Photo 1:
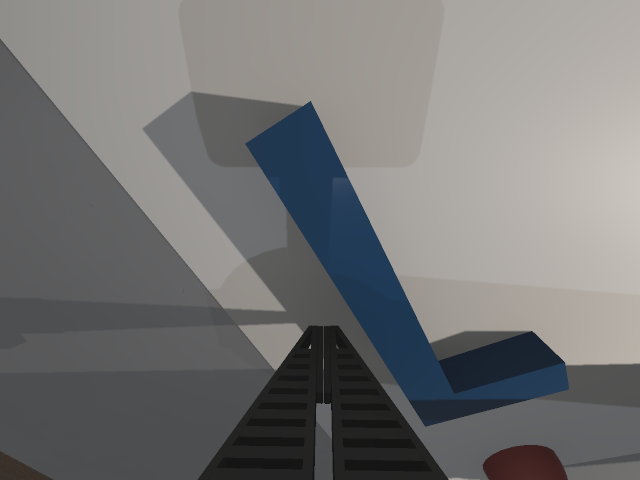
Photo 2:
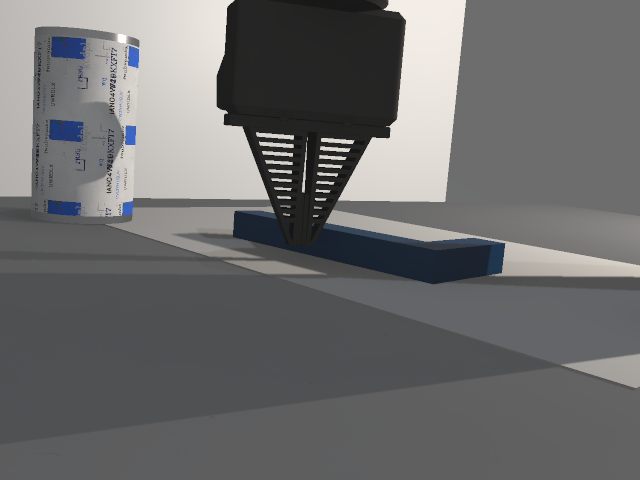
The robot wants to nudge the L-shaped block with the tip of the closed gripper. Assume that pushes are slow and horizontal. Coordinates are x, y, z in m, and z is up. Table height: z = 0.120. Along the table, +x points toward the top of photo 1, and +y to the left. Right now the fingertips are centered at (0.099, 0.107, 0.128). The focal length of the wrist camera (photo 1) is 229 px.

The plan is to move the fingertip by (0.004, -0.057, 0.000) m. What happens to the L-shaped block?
It slides along with almost no turn.

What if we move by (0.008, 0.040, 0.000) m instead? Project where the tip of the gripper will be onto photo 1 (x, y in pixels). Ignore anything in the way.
(230, 316)
